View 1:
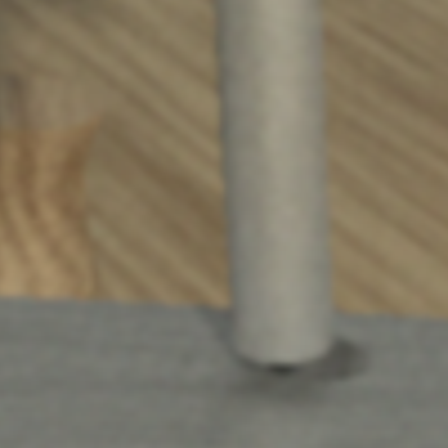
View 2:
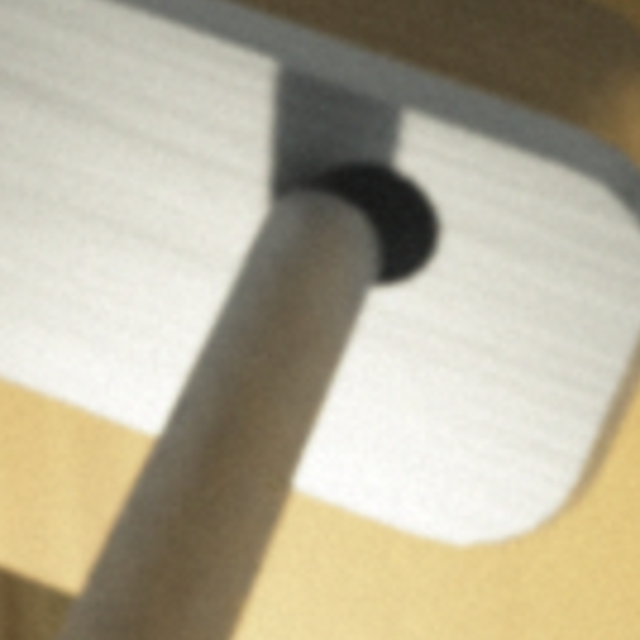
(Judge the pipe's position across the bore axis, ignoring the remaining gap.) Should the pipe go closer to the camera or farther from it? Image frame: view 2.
Closer

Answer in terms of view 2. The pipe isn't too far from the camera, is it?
Yes, it is.

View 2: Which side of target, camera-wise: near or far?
Far.

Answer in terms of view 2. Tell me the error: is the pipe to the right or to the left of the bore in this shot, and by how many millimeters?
To the left, 2.9 millimeters

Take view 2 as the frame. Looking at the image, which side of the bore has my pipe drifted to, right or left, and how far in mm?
Left, 2.9 mm

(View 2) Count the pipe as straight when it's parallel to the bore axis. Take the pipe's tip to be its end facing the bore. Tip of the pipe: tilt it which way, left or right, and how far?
8° to the left

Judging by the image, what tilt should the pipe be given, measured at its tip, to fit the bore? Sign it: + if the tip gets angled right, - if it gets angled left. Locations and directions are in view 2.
-8°

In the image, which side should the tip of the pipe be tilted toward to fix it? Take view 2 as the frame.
Left
